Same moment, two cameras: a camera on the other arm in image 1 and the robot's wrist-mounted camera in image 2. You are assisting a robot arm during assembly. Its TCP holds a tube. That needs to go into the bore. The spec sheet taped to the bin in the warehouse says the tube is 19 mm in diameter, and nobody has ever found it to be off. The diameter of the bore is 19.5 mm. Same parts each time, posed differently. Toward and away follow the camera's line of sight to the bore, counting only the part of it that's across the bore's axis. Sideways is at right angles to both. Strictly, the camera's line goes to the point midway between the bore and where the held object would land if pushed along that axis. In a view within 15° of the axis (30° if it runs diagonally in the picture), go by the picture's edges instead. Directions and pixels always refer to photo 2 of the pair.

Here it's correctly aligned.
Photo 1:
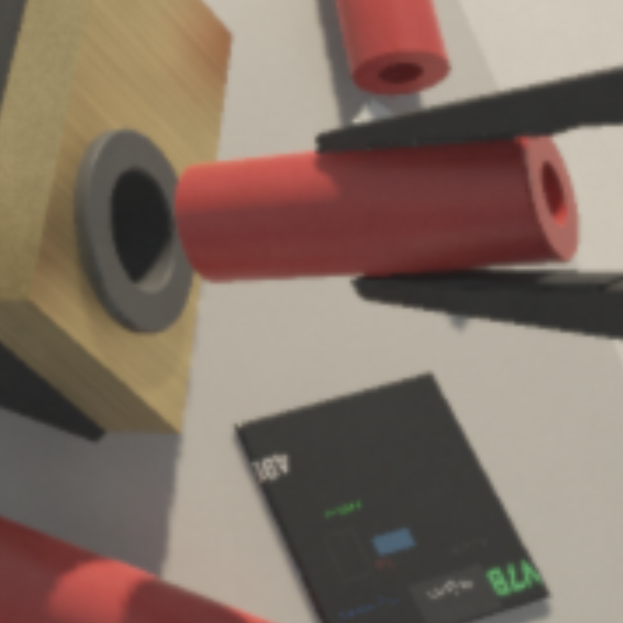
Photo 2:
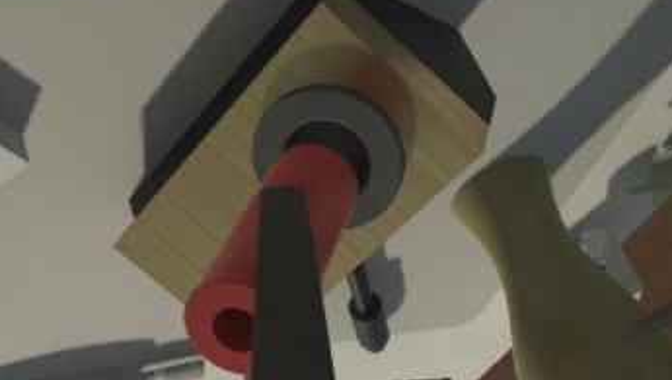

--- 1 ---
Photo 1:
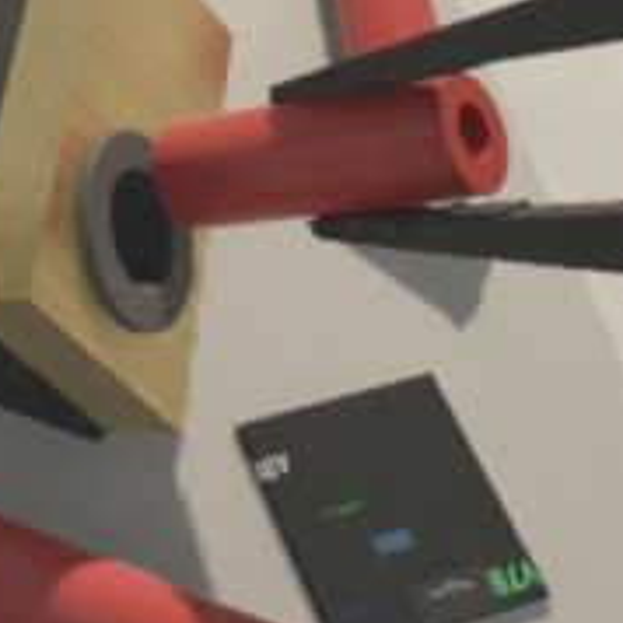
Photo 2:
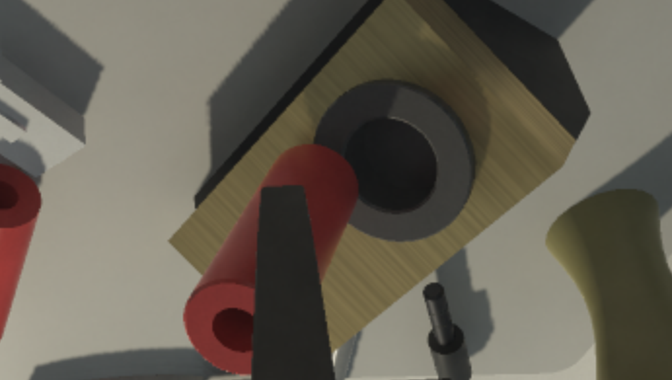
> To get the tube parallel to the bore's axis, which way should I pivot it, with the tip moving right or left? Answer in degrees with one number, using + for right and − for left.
+9

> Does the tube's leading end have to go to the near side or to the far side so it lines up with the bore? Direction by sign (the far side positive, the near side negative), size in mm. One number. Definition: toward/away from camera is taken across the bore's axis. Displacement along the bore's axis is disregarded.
-15

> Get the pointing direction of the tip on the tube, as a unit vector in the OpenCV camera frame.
[0.24, -0.54, 0.81]

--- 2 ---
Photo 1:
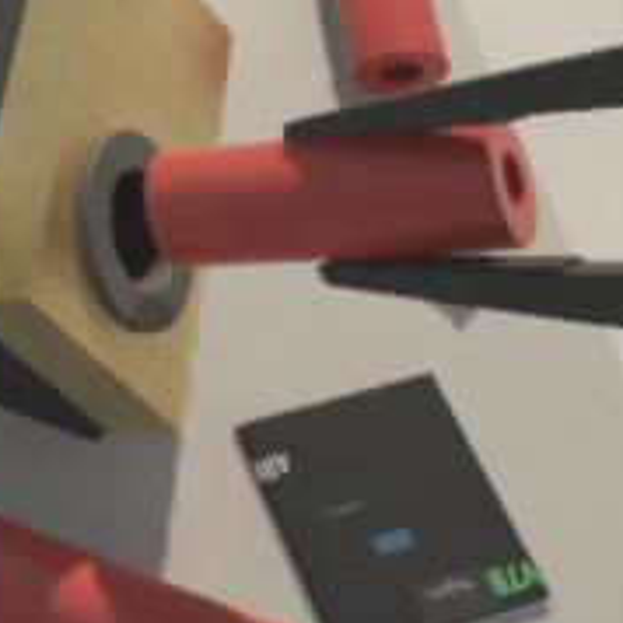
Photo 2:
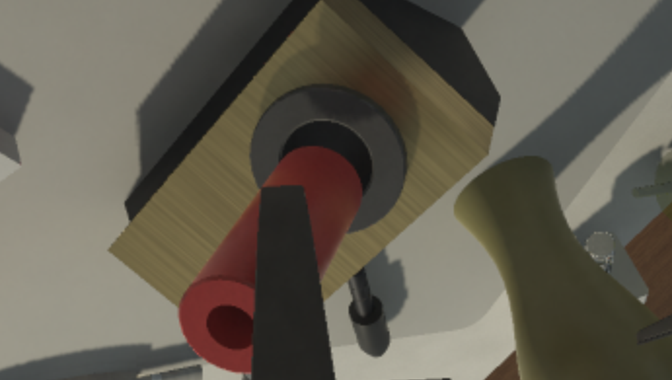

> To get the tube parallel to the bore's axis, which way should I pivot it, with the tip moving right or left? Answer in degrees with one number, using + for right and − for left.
-2

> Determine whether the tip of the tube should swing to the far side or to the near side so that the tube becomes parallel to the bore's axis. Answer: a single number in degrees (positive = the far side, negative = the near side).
0

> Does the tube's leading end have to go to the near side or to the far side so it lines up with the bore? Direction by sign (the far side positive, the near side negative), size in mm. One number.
-3

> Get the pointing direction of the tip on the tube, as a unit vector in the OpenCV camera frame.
[0.28, -0.52, 0.81]

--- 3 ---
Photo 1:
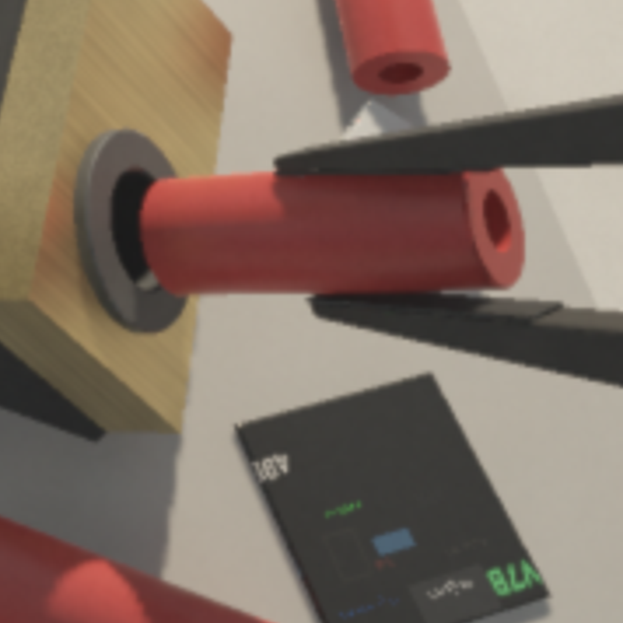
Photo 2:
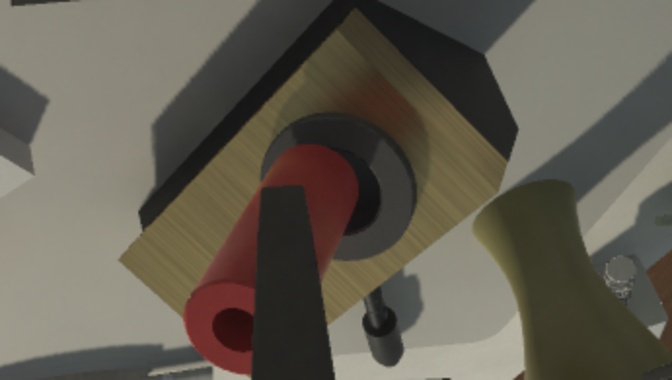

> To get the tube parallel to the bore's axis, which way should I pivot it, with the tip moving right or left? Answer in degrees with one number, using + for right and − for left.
+3

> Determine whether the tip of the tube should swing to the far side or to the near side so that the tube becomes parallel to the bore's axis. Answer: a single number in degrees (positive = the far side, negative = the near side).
-2

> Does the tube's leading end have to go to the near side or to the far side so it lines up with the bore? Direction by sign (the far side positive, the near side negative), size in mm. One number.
0

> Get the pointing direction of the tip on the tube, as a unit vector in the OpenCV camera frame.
[0.24, -0.54, 0.81]

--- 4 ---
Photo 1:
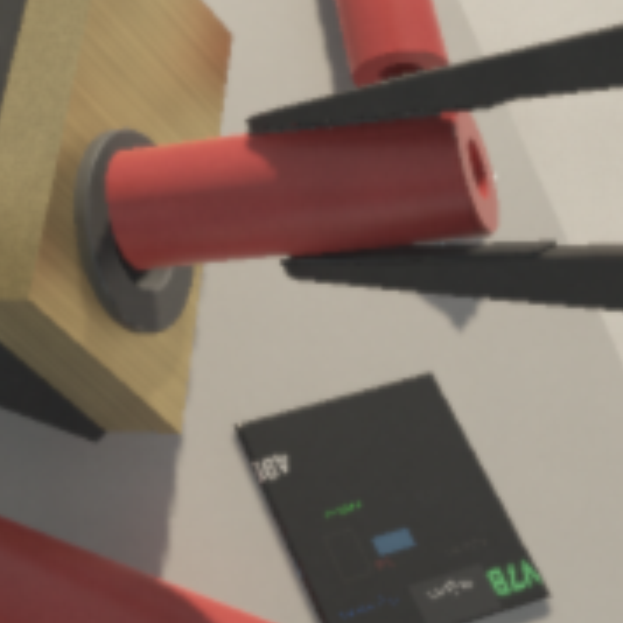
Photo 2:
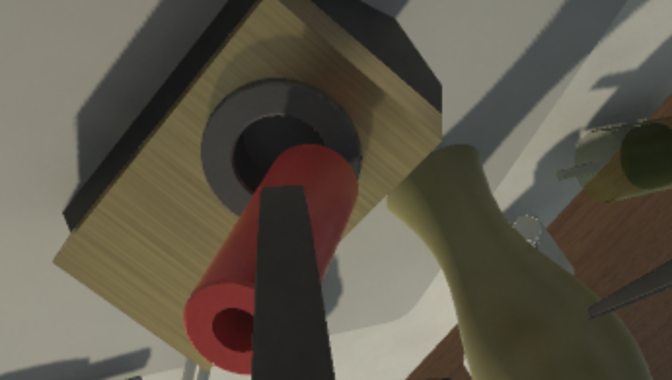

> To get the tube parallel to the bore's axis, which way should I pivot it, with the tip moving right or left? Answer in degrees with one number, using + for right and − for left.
-7

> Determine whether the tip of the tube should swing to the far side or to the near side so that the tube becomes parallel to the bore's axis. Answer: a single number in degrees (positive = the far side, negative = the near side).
+2

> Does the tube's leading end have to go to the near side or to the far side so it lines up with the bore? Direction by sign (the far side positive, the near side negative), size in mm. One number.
-2

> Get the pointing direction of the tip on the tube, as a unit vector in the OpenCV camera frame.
[0.24, -0.54, 0.81]
